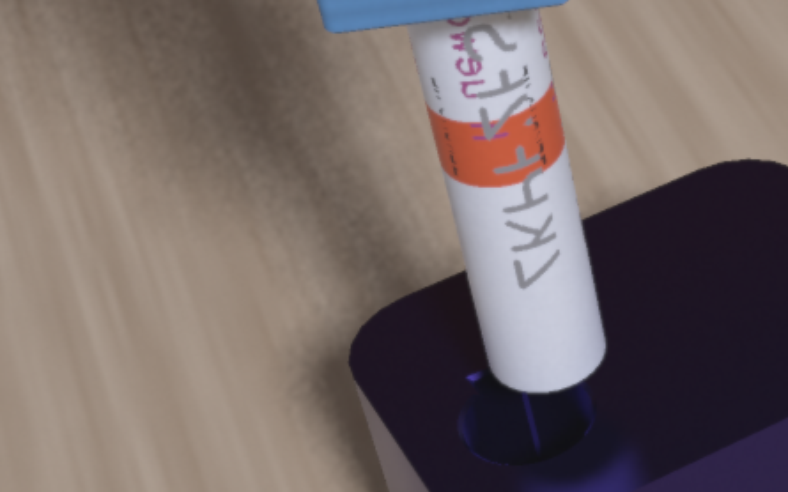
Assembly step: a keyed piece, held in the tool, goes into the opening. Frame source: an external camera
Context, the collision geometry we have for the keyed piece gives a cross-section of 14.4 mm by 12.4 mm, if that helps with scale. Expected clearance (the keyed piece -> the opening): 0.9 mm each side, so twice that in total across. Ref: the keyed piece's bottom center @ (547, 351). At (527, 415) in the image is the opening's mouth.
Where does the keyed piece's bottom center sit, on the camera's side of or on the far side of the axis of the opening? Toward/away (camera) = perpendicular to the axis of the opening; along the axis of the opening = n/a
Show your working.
Bottom at (547, 351), opening at (527, 415)
Gap along the axis ≈ 7.3 mm
Pushed straight in, it lands at (559, 401)
Its miss has a component of 5.8 px away from the camera
Scale that way ≈ 6.26 px/mm
Offset = 5.8 / 6.26 = 0.9 mm
Answer: Far side
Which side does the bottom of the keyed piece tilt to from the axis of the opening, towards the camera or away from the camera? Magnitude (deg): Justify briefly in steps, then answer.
If it were straight, the keyed piece would be seen about 49° from end-on
It's seen about 48° from end-on
Its rear end leans 49 - 48 = 1° towards the camera, so its bottom points away from the camera
Answer: Away, 1°
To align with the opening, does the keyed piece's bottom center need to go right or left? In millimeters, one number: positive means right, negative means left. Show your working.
Bottom at (547, 351), opening at (527, 415)
Gap along the axis ≈ 7.3 mm
Pushed straight in, it lands at (559, 401)
Its miss has a component of 34.4 px right
Scale that way ≈ 9.36 px/mm
Offset = 34.4 / 9.36 = 3.7 mm
Answer: -3.7
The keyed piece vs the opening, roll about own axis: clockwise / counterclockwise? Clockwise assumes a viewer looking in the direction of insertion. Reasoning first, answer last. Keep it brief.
Across its bottom, its midline runs from (489, 358) to (604, 344)
Matched to the opening, that would run from (494, 374) to (598, 328)
So it's rolled about 25° clockwise
Answer: Clockwise
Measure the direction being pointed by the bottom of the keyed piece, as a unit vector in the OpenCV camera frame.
[0.09, 0.72, 0.69]
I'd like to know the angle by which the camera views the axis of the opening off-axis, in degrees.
48°
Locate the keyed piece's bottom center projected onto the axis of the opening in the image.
(514, 365)
